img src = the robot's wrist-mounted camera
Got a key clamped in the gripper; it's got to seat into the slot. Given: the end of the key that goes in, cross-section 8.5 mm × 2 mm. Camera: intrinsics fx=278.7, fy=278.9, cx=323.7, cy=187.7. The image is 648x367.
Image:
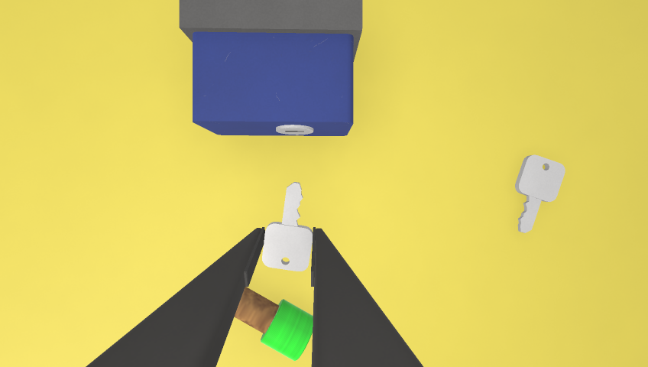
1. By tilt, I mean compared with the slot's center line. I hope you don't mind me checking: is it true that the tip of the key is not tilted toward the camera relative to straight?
No
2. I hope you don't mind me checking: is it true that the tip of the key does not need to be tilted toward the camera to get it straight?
Yes
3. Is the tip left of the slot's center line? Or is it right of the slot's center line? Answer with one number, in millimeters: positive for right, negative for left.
+1.0
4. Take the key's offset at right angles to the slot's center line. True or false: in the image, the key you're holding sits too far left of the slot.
False
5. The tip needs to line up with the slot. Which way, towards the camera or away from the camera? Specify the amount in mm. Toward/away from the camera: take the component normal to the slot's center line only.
Hard to tell from this view: somewhere between 1.0 mm away and 12.0 mm away. I'd look again from closer, or from another side.
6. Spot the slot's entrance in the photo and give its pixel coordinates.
(294, 131)
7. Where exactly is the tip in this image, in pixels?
(296, 182)
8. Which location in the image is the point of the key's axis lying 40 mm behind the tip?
(285, 261)
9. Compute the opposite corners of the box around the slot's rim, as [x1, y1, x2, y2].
[284, 130, 304, 131]
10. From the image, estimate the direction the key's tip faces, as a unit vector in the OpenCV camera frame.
[0.16, -0.96, -0.22]
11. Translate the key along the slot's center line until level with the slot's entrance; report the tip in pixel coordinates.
(296, 129)
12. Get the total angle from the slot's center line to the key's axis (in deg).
15.0°
